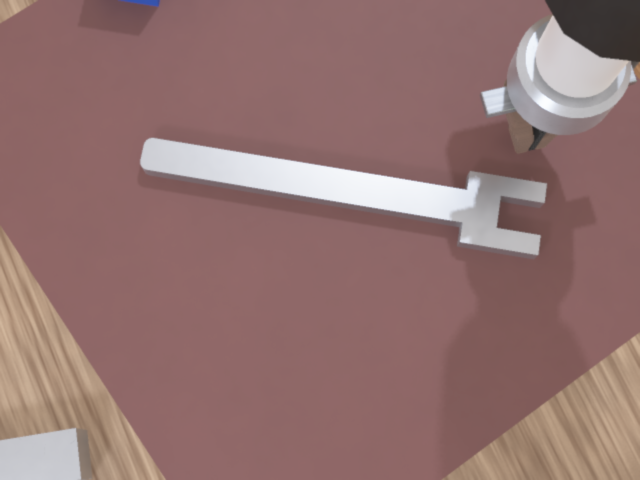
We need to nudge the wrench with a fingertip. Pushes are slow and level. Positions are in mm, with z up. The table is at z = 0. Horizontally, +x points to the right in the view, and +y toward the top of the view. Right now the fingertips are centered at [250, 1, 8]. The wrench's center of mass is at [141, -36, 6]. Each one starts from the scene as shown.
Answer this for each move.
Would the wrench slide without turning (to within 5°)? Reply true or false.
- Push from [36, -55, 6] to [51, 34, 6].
false
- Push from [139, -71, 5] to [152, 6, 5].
false
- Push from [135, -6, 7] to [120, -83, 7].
false
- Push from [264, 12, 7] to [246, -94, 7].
false
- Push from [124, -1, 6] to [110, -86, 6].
false
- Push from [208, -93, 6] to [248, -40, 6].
false
